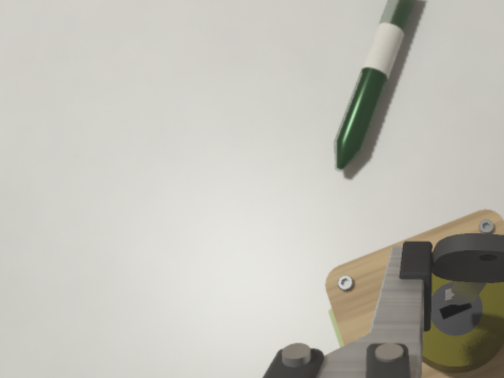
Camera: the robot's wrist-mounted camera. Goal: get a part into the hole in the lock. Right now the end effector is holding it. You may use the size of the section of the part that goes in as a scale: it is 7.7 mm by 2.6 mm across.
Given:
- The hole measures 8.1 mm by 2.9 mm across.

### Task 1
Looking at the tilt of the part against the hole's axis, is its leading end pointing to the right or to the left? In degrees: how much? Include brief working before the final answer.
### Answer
Leading end at (455, 299)
30 mm back along its center line: (481, 258)
If it were straight, that would be at (456, 260)
The difference has a component of 25.6 px to the right
At about 4.71 px/mm, that's 25.6 / 4.71 = 5.4 mm
Its tail end leans asin(5.4 / 30) = 10° that way, so its leading end points to the left
=> Left, 10°
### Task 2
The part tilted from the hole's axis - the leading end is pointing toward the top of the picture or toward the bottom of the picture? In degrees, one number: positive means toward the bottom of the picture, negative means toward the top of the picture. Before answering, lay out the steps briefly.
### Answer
Leading end at (455, 299)
30 mm back along its center line: (481, 258)
If it were straight, that would be at (456, 260)
The difference has a component of 3.0 px toward the top of the picture
At about 4.57 px/mm, that's 3.0 / 4.57 = 0.7 mm
Its tail end leans asin(0.7 / 30) = 1° that way, so its leading end points toward the bottom of the picture
=> 1
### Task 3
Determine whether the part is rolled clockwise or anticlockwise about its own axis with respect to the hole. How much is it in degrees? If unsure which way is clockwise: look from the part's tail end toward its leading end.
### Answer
Clockwise, 23°
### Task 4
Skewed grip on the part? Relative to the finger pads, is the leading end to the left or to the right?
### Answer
Left
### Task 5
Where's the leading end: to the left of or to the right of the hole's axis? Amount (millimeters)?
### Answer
Left, 0.1 mm
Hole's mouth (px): (455, 308)
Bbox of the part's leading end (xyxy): [450, 294, 460, 304]
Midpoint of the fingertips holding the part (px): (479, 268)
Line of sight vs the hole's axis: 15°
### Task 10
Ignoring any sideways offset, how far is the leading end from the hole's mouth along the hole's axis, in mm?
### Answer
Unclear when looking along the axis: about 0 to 14 mm. A look from the side would help.
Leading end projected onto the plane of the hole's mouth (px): (455, 308)
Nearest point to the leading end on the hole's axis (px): (455, 299)
